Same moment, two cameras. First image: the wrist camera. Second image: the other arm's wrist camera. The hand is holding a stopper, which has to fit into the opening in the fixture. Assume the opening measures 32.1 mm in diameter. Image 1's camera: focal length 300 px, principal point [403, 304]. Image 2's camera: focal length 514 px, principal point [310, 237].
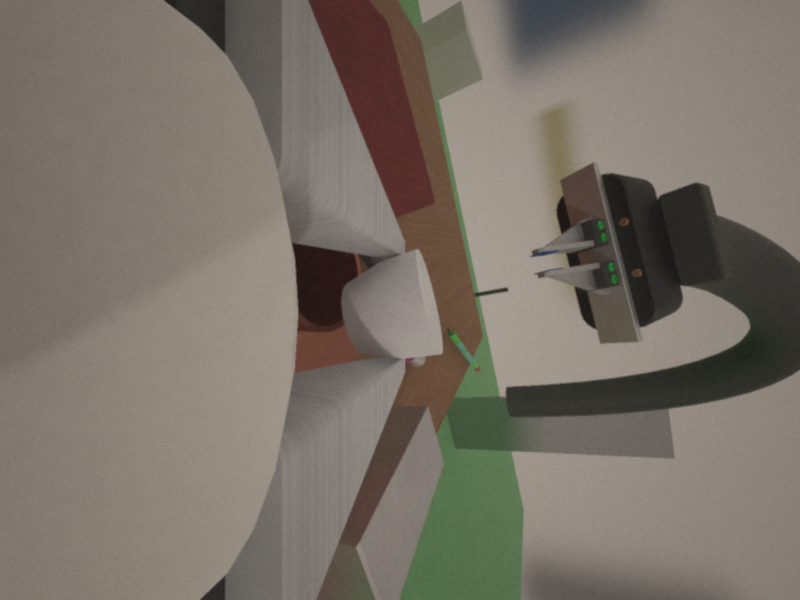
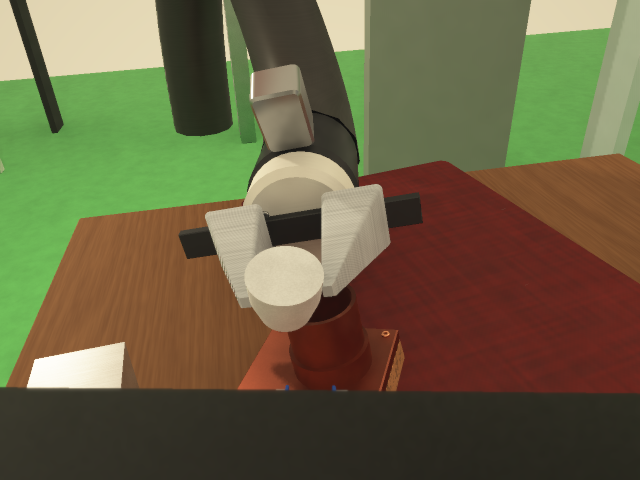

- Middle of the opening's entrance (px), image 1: [327, 274]
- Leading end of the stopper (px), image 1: [357, 317]
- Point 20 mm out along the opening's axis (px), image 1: [382, 270]
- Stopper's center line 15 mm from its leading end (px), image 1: [400, 308]
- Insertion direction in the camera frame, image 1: [-0.88, 0.00, 0.47]
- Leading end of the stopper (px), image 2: [285, 310]
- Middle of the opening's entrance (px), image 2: [318, 300]
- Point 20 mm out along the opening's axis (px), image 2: [309, 265]
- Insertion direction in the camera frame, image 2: [0.20, 0.86, 0.46]
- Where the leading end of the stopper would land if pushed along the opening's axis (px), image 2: [287, 317]
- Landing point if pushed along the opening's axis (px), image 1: [347, 317]
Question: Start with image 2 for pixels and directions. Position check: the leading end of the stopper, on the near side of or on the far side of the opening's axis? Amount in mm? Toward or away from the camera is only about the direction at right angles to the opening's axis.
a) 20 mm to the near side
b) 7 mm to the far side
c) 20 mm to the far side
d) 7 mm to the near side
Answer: d
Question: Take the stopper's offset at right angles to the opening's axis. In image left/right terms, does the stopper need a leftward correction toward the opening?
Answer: No
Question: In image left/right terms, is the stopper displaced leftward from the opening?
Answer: Yes
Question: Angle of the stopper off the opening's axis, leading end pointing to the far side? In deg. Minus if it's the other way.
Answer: 19
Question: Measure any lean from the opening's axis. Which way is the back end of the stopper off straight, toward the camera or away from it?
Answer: Toward the camera, by 19°.
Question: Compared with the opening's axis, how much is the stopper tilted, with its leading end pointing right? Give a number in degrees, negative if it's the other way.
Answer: -9
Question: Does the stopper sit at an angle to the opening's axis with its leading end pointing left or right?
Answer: Left
